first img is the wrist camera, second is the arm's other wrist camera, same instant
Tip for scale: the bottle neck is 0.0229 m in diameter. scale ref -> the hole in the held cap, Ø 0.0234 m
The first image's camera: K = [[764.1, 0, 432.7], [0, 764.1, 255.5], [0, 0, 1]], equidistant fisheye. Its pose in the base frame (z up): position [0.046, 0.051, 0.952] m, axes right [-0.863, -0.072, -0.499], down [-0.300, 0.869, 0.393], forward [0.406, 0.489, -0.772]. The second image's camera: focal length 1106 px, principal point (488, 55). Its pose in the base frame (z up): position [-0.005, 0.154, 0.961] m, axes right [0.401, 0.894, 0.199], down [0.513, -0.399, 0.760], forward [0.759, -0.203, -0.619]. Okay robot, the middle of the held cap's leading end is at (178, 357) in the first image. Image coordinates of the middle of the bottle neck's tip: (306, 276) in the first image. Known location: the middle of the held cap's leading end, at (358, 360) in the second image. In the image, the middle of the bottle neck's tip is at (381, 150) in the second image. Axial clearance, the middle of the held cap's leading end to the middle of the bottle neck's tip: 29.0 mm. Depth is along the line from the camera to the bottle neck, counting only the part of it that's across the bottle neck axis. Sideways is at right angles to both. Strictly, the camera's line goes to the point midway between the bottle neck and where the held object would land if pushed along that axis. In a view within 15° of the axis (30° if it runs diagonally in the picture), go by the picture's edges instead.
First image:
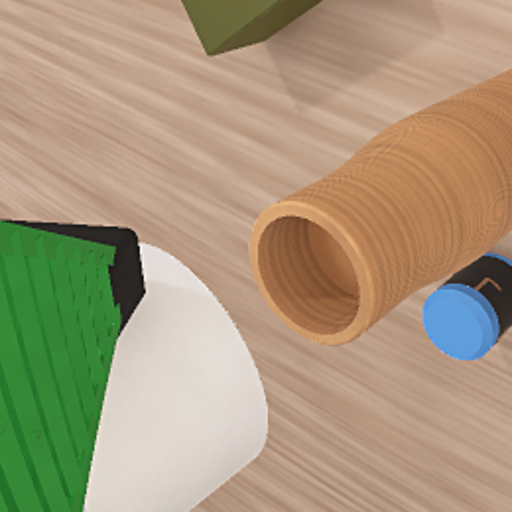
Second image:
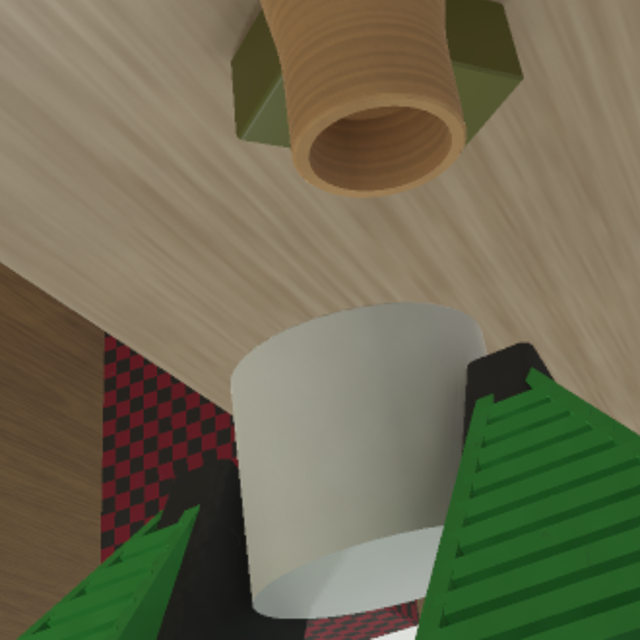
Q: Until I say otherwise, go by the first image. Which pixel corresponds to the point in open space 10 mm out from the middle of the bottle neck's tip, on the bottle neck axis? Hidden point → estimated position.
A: (260, 307)
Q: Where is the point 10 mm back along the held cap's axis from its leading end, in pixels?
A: (110, 401)
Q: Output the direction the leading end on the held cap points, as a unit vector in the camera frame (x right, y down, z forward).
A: [0.54, -0.39, 0.74]
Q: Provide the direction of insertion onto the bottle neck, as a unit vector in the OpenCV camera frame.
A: [0.50, -0.39, 0.77]
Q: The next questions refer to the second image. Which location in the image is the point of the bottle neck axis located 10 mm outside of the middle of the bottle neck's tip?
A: (392, 215)
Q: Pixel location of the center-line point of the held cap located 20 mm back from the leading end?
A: (391, 546)
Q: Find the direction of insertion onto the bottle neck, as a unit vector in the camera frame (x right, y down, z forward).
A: [-0.20, -0.76, 0.62]
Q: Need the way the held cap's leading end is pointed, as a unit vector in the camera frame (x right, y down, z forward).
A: [-0.23, -0.78, 0.59]
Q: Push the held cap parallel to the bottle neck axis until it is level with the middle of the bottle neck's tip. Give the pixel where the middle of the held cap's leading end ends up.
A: (330, 149)
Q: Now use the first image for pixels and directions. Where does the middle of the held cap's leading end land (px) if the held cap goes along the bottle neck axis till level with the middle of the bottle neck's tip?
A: (331, 255)
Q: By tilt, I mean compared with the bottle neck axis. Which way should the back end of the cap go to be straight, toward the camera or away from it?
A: Toward the camera, by 3°.
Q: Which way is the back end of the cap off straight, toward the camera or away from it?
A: Away from the camera, by 3°.
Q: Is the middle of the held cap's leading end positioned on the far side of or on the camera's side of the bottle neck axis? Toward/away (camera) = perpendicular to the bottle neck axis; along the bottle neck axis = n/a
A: Camera's side
